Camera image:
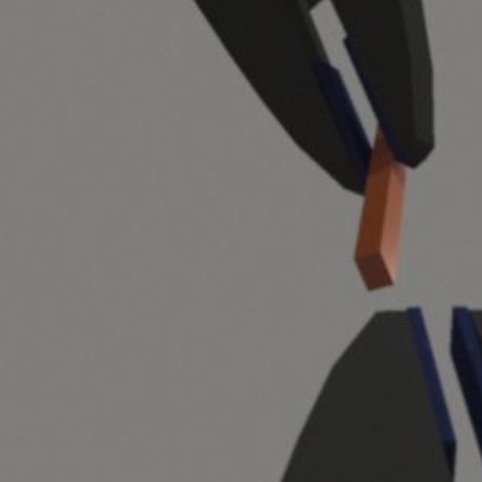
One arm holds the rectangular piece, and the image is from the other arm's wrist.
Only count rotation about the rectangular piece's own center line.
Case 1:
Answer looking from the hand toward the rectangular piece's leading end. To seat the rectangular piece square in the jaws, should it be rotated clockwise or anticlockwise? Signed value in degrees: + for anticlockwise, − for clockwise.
-20
